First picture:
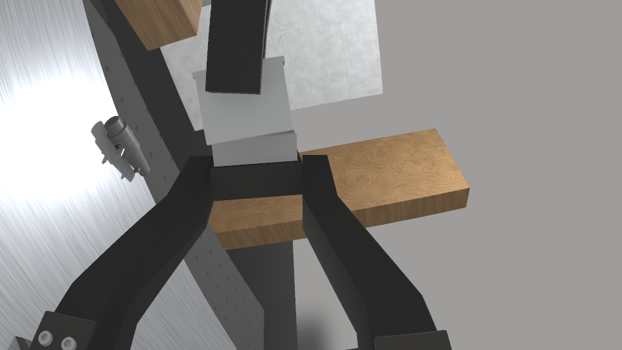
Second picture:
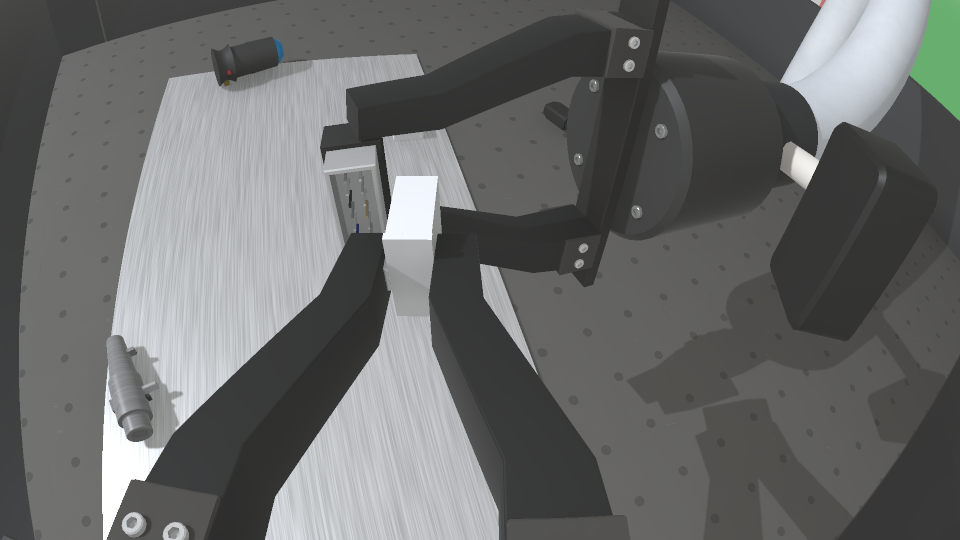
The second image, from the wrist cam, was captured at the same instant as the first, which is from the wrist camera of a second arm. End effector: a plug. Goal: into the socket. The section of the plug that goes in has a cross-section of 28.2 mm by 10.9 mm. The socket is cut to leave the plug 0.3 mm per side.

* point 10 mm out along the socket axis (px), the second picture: [357, 237]
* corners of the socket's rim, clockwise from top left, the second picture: [329, 175], [371, 169], [385, 251], [347, 255]
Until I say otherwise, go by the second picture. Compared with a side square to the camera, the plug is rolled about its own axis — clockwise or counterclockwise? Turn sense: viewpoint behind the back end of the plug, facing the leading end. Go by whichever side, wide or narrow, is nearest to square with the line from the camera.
counterclockwise
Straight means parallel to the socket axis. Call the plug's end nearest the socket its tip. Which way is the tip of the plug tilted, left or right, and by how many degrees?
Right, 10 degrees
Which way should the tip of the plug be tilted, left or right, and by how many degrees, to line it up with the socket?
Left, 10 degrees
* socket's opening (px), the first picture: [253, 131]
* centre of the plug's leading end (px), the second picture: [421, 214]
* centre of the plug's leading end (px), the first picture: [250, 136]
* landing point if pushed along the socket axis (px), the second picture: [420, 209]
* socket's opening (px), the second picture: [358, 215]
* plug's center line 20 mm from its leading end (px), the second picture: [414, 269]
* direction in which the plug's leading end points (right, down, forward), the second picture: [0.01, -0.76, 0.65]
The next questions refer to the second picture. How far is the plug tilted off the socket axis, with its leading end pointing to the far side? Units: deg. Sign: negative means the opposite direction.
-7
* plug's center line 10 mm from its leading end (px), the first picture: [245, 106]
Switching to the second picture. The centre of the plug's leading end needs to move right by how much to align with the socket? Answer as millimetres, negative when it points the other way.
-18
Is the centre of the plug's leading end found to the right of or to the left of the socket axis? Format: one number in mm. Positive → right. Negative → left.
+18
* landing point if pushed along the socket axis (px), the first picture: [251, 143]
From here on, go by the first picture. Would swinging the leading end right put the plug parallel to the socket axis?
no
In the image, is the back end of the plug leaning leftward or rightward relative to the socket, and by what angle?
Leftward, 6°
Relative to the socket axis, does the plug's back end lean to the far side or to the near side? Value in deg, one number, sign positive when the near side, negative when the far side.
-10
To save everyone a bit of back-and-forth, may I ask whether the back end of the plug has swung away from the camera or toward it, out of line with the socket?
Away
